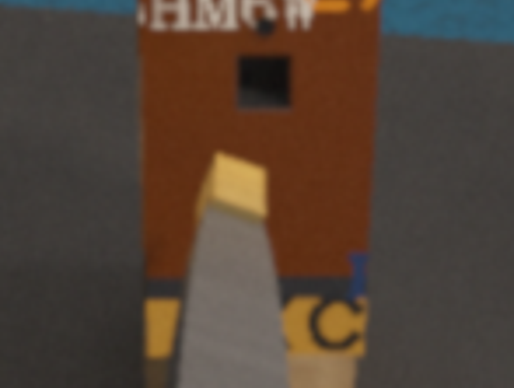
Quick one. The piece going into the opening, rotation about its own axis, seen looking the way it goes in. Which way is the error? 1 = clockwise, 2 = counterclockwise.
1
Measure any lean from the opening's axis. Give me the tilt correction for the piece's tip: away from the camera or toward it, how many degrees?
Away from the camera, 4.8°
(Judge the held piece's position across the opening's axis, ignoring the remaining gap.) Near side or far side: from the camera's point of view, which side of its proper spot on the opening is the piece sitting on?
Far side
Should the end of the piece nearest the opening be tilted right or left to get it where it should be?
left
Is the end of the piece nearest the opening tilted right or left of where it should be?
right
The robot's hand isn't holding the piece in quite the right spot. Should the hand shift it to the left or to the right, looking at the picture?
It should shift it to the right.
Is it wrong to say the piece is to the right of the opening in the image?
Yes
